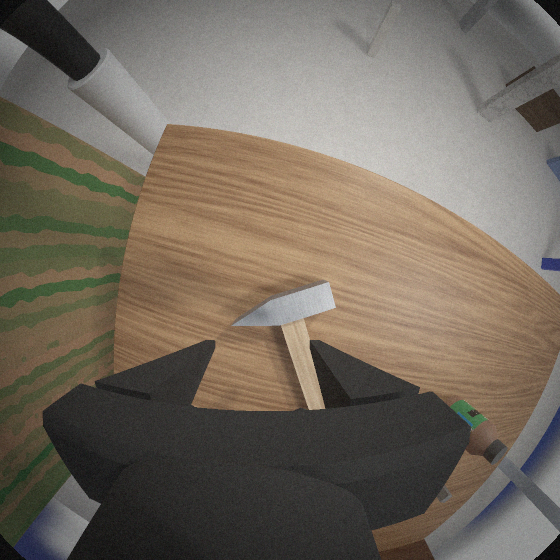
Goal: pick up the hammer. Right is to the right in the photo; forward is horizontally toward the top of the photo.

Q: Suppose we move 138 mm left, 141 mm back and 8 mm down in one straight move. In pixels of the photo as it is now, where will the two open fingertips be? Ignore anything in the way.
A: [119, 440] and [170, 453]

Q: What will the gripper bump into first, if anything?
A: Nothing
